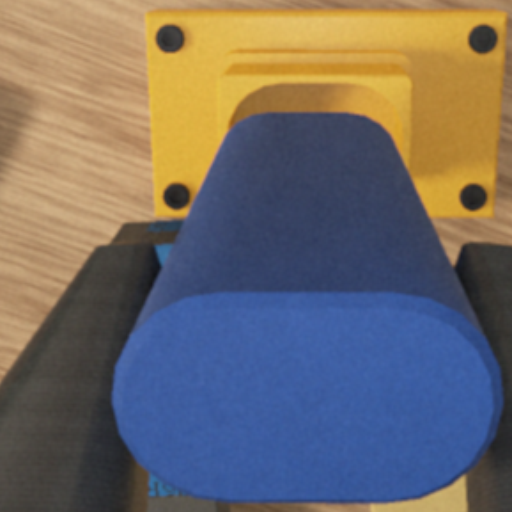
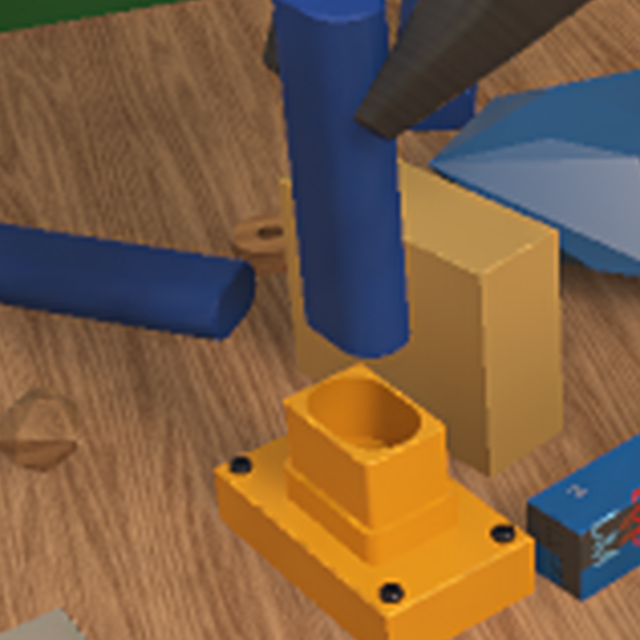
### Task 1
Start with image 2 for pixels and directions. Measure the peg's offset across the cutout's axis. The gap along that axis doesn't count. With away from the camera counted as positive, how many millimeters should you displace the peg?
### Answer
1.3 mm
